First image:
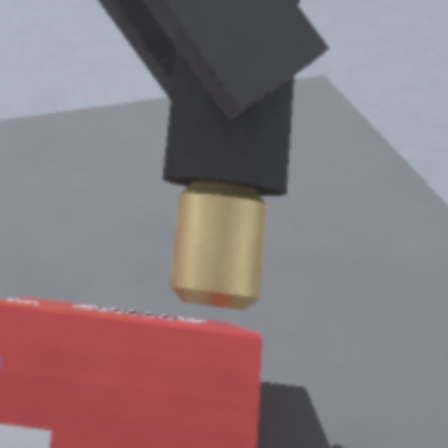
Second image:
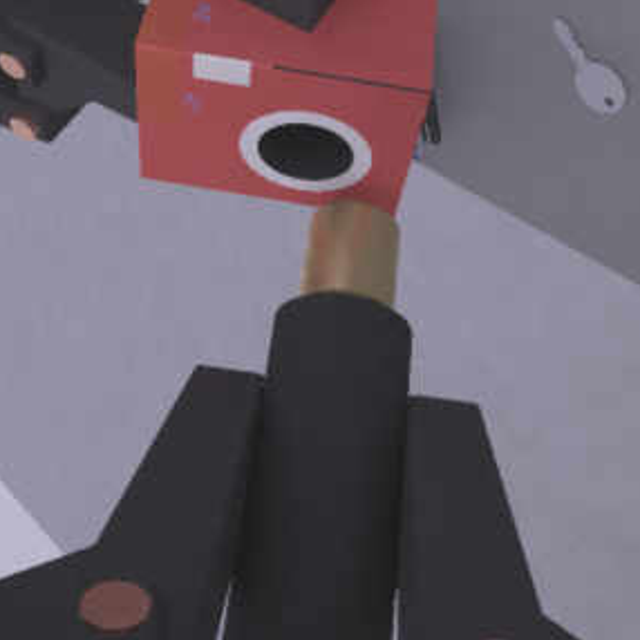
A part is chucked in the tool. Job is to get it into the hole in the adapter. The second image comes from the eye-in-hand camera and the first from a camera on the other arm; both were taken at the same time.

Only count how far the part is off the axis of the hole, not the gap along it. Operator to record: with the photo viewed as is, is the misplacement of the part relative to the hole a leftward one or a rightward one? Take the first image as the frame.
Rightward
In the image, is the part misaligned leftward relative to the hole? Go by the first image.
No
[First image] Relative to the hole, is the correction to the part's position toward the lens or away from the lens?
Toward the lens
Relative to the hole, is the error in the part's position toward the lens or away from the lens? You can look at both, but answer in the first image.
Away from the lens
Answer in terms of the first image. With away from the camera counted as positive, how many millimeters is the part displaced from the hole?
8 mm
